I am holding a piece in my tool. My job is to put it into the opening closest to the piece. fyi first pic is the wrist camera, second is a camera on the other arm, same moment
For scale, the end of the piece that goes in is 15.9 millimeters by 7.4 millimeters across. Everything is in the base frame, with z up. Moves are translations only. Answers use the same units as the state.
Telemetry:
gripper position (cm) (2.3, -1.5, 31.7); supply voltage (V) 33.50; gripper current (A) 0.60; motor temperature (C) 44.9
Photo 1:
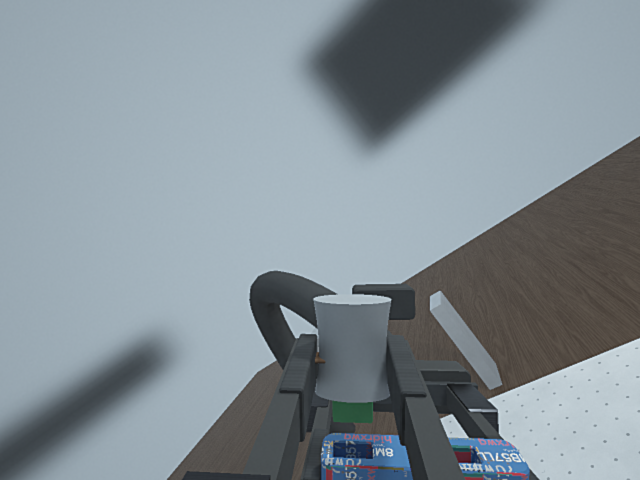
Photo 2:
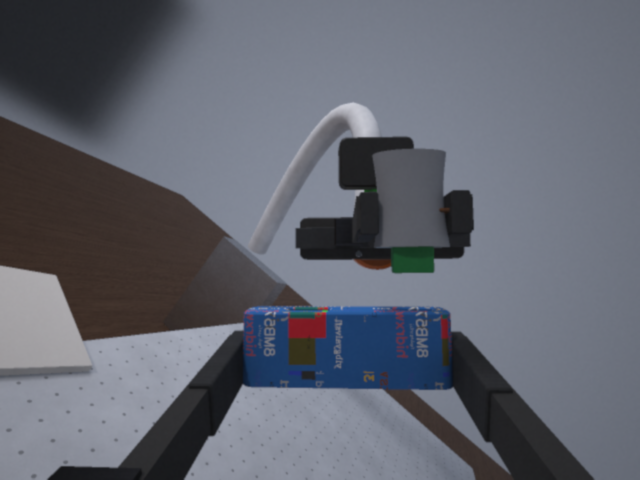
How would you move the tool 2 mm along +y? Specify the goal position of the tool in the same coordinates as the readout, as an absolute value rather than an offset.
(2.3, -1.3, 31.7)
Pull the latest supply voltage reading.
33.50 V
